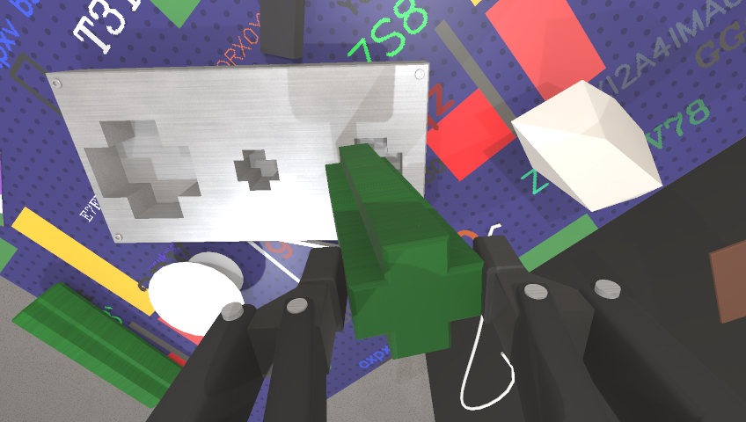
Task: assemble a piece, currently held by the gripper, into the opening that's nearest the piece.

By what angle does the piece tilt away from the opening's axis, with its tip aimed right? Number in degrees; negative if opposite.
-10
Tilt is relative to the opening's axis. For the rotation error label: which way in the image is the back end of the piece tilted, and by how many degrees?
Right, 10°
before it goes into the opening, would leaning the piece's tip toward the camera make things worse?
no
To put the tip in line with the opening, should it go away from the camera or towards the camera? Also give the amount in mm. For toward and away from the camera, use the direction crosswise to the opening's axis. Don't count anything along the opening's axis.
towards, 2 mm
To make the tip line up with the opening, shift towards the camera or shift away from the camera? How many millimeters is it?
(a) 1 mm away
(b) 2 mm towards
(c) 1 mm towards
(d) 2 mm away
b
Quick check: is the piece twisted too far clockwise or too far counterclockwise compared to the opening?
counterclockwise
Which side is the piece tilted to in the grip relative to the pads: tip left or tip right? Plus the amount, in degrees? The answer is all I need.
left, 11°
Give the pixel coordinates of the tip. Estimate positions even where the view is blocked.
[356, 174]
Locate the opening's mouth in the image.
[371, 168]
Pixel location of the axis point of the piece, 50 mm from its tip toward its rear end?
[370, 201]
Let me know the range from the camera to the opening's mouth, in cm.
21.9 cm
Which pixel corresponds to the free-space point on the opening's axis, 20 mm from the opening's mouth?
[370, 180]
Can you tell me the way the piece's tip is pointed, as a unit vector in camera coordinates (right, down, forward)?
[-0.17, -0.36, 0.92]
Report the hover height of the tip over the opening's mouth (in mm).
9 mm
